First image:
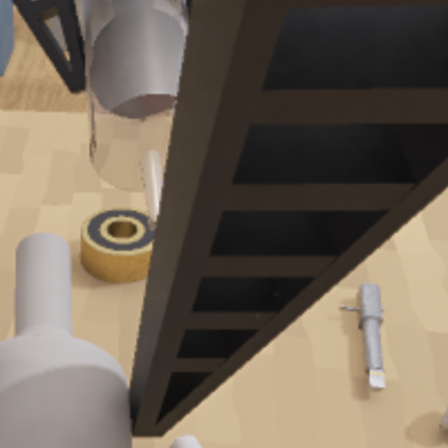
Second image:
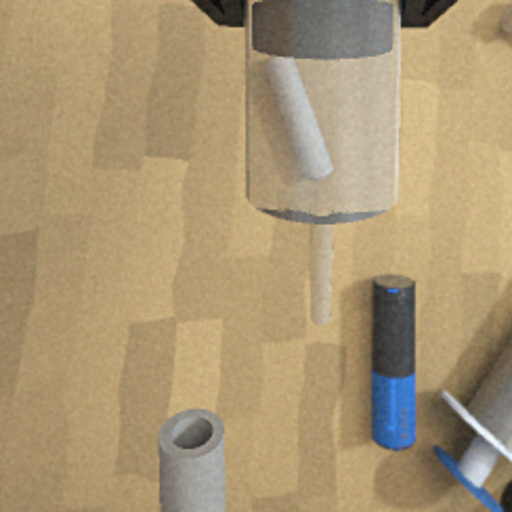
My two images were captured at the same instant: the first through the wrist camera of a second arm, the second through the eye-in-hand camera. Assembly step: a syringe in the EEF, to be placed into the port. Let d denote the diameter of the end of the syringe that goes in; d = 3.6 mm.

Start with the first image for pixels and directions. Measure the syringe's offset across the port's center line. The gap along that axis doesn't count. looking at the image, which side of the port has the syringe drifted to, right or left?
right

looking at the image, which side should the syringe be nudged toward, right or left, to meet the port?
left

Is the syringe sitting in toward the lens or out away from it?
out
